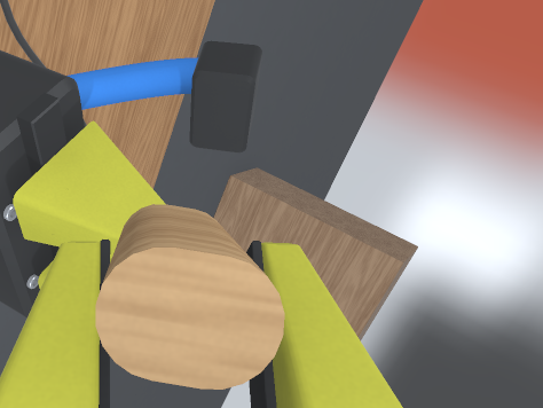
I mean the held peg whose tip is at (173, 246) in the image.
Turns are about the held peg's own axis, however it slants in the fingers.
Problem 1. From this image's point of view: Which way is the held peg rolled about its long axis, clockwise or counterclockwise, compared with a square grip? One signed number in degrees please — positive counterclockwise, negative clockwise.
-8
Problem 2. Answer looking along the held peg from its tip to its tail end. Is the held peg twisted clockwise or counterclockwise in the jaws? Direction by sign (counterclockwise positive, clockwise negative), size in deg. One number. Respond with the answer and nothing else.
+8
